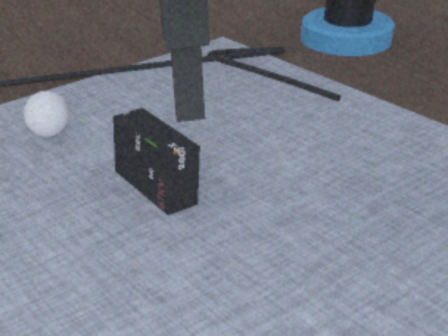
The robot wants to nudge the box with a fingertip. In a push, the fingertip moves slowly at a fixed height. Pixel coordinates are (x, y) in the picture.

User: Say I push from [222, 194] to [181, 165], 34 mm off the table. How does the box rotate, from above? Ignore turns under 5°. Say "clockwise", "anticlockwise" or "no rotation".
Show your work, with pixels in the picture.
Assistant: In the picture, it goes mostly left.
The center of mass is at [154, 159]. Projected to the push's height, it's at [154, 145].
The push's line passes through the center of mass.
Pushing left, through the center of mass, slides it with almost no turn.
Answer: no rotation
